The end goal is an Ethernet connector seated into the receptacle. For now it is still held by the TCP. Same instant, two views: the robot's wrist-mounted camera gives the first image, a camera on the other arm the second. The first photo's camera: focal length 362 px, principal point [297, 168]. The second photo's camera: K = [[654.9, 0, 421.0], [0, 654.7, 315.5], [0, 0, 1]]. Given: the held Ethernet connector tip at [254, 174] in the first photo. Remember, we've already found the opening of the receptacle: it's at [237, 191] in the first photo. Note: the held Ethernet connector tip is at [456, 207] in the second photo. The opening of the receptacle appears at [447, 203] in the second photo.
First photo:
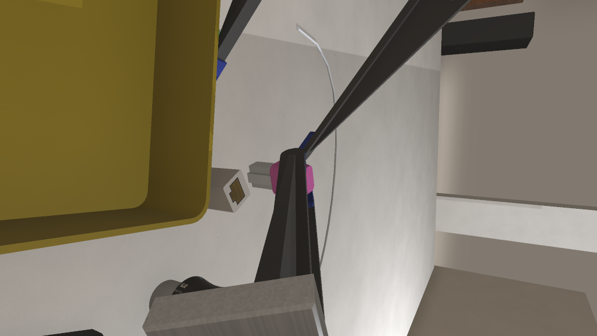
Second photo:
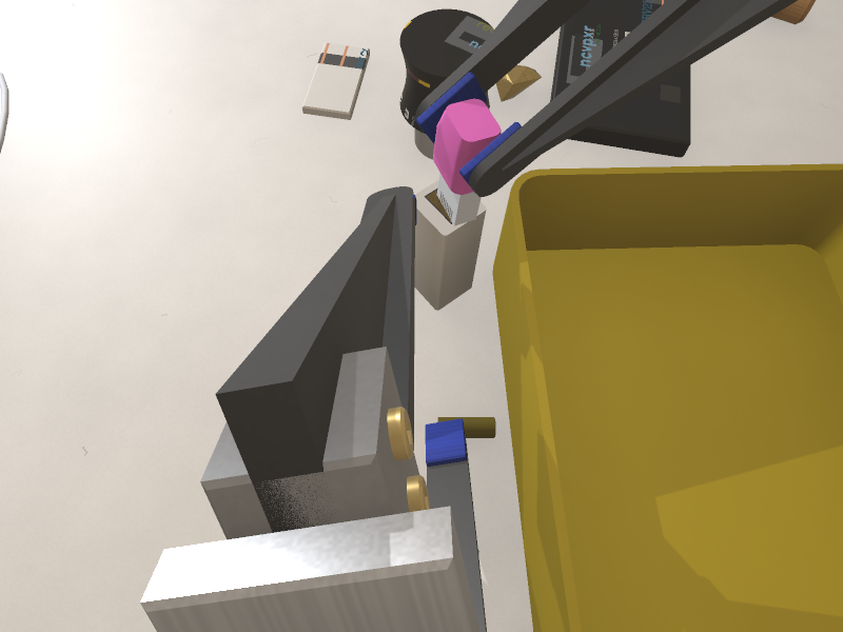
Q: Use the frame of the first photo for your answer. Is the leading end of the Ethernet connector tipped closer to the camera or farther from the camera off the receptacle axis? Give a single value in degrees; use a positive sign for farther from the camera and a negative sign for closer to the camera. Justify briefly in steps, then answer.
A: Leading end at [254, 174]
30 mm back along its center line: [303, 180]
If it were straight, that would be at [305, 178]
The difference has a component of 1.5 px closer to the camera
At about 1.0 px/mm, that's 1.5 / 1.0 = 1.5 mm
Its rear end leans asin(1.5 / 30) = 3° that way, so its leading end points farther from the camera
Final answer: +3
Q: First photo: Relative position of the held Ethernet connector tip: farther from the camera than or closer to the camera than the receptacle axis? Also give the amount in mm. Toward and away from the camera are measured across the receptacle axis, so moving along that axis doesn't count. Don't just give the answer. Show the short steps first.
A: The first photo: leading end at [254, 174], receptacle at [237, 191]
The second photo: leading end at [456, 207], receptacle at [447, 203]
Let g be the gap along the axis, d the offset away from the first photo's camera, and s the offset downward in the first photo
s ≈ -9.7 mm
In the first photo it looks 7.3 mm out along the axis: 0.78 g + 0.62 d + 0.02 s = 7.3
In the second photo it looks 2.4 mm across the axis (right is positive): -1.0 d - 0.06 s = 2.4
Solving: g = 11.1 mm, d = -1.8 mm
Final answer: 1.8 mm closer
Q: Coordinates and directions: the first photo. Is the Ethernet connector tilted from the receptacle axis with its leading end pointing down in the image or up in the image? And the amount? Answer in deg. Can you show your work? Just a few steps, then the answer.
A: Leading end at [254, 174]
30 mm back along its center line: [303, 180]
If it were straight, that would be at [305, 178]
The difference has a component of 1.9 px down in the image
At about 2.12 px/mm, that's 1.9 / 2.12 = 0.9 mm
Its rear end leans asin(0.9 / 30) = 2° that way, so its leading end points up in the image
Final answer: 2 degrees up
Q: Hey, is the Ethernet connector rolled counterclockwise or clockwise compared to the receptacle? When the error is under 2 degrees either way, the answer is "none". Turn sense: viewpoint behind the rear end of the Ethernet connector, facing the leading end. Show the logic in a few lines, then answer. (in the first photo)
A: Across its leading end, its midline runs from [252, 163] to [255, 184]
Matched to the receptacle, that would run from [250, 164] to [257, 183]
So it's rolled about 15° clockwise
Final answer: Clockwise
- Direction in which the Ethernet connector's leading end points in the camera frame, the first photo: [-0.84, -0.08, 0.53]
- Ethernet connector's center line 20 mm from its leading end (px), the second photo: [465, 156]
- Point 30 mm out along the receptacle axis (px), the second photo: [455, 131]
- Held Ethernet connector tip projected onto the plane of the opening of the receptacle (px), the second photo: [453, 230]
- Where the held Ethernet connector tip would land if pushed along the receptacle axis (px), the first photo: [237, 172]
